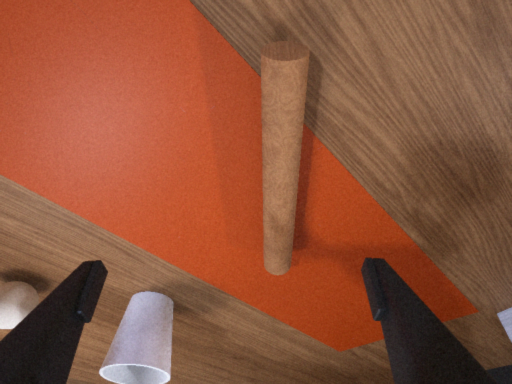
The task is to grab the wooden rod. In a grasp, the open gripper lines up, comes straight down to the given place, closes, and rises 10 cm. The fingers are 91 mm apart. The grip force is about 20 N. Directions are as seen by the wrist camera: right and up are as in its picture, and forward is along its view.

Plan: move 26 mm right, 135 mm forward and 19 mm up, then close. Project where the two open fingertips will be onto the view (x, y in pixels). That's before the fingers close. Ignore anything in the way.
[219, 200] and [341, 199]

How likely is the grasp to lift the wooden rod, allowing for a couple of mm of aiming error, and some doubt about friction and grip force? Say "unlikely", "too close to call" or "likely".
unlikely
